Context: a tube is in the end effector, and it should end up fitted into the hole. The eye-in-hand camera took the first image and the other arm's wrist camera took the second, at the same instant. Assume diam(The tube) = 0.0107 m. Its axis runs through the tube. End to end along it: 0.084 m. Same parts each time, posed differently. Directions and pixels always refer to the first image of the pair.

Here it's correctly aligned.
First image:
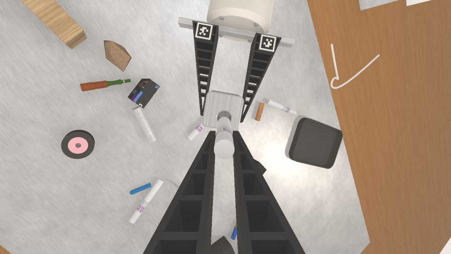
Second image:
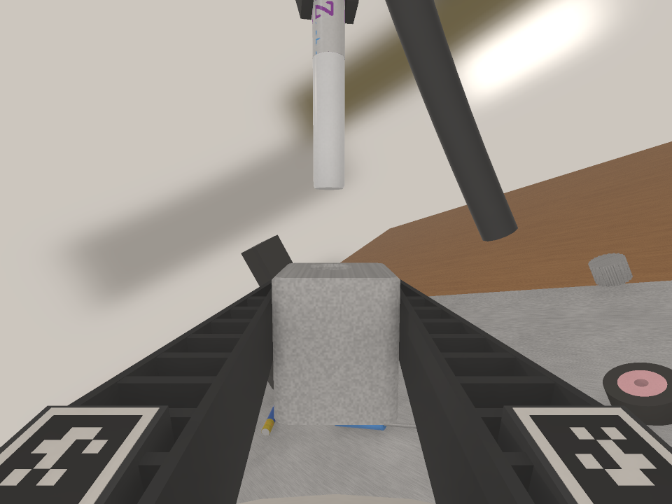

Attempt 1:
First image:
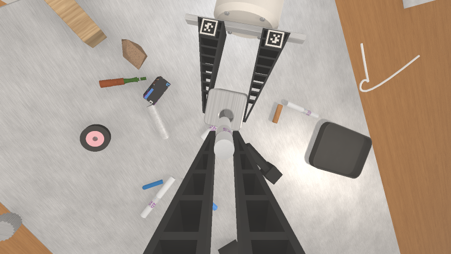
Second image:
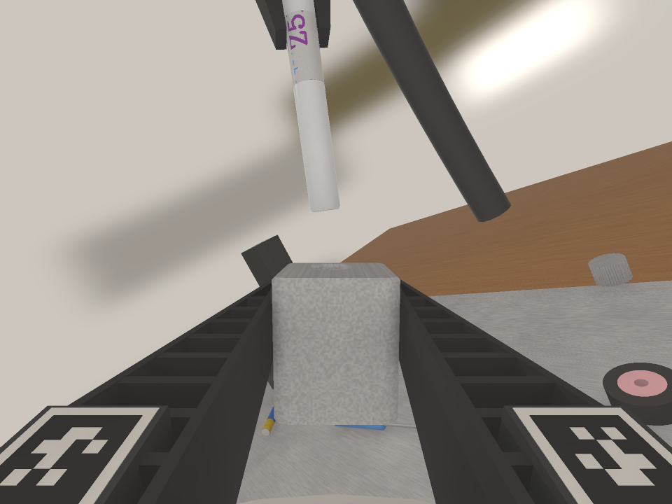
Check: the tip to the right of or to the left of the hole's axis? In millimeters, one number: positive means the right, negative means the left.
+1

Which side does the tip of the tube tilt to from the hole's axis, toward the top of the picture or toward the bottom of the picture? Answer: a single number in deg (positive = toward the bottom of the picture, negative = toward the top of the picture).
-1

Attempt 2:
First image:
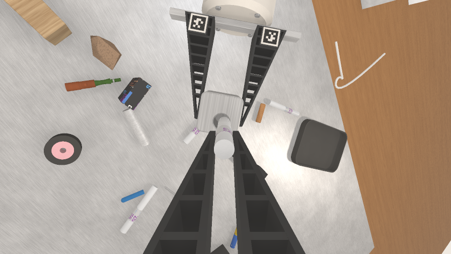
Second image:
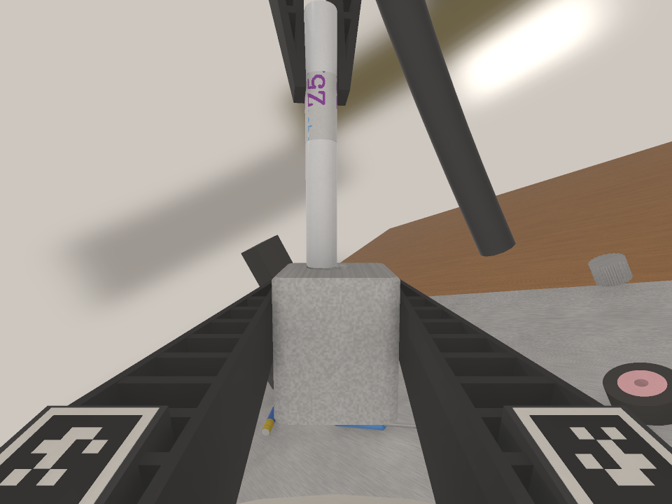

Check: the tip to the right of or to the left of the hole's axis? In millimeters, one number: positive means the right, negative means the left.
+3

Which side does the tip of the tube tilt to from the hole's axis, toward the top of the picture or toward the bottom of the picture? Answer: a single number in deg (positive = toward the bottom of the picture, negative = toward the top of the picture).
0

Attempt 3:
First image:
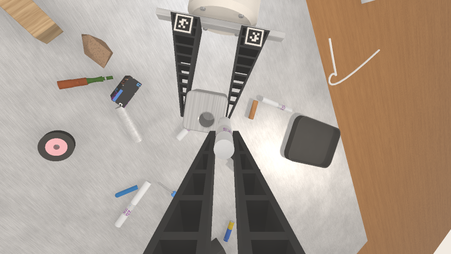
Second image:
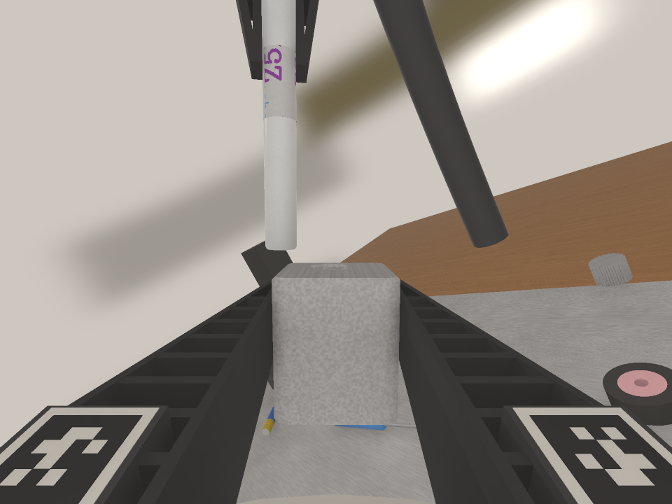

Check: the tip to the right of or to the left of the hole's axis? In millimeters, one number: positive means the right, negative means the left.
+16

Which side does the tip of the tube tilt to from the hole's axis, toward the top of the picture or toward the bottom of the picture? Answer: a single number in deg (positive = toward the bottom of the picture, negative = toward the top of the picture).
+1

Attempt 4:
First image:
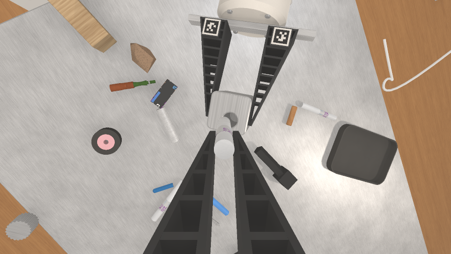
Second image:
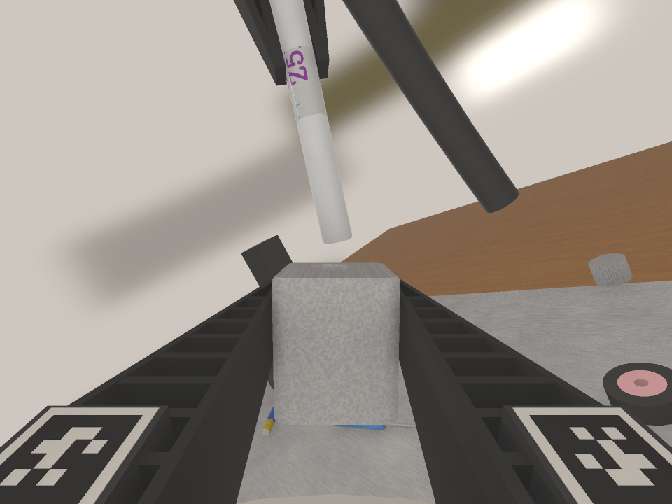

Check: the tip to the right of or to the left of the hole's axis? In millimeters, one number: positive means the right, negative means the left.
-3

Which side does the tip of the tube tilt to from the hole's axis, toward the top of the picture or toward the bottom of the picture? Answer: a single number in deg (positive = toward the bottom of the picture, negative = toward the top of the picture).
-1
